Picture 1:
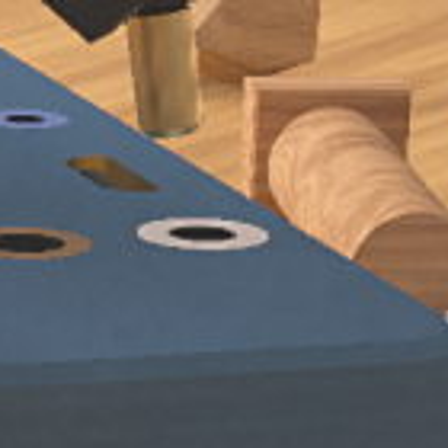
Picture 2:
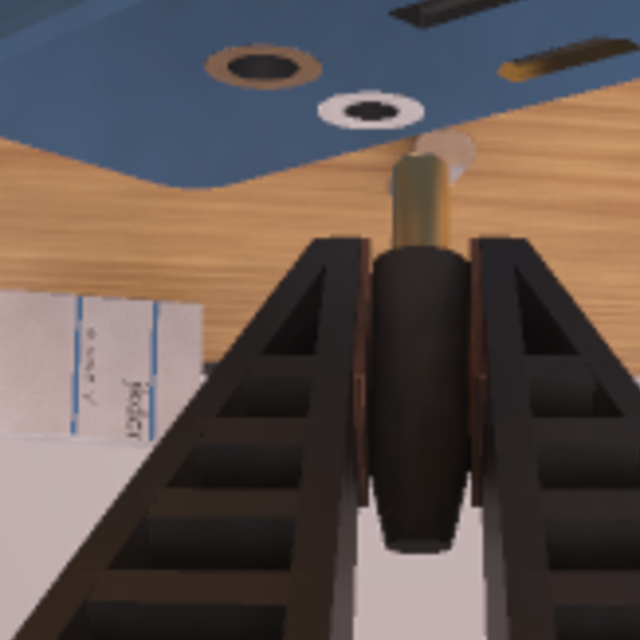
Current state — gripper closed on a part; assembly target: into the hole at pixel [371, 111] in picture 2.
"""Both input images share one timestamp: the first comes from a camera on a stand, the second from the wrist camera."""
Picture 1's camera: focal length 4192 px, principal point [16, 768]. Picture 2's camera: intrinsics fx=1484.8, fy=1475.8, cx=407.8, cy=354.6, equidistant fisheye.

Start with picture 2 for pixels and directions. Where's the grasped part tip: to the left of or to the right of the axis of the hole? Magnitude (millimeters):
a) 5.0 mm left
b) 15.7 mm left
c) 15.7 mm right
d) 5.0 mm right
d
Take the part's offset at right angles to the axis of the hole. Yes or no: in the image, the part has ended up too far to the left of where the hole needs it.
No
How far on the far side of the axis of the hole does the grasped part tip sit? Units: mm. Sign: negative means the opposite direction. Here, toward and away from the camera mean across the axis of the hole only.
-4.6
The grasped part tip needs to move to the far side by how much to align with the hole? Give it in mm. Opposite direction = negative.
4.6
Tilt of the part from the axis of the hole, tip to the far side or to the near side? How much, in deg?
Far side, 10 deg
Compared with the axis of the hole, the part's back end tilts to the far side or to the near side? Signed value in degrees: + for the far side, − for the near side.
-10
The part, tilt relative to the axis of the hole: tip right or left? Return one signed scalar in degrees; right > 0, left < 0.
1
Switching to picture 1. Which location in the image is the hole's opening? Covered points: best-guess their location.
[202, 234]
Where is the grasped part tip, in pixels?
[172, 134]
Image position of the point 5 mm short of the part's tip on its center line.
[165, 74]
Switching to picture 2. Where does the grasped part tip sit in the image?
[421, 161]
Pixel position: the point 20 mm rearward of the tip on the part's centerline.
[420, 355]
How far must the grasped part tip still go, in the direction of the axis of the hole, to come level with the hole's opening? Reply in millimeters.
6.9 mm
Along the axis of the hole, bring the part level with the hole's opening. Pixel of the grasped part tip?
[421, 95]
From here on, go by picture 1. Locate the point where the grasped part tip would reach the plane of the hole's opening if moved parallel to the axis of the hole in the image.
[169, 215]
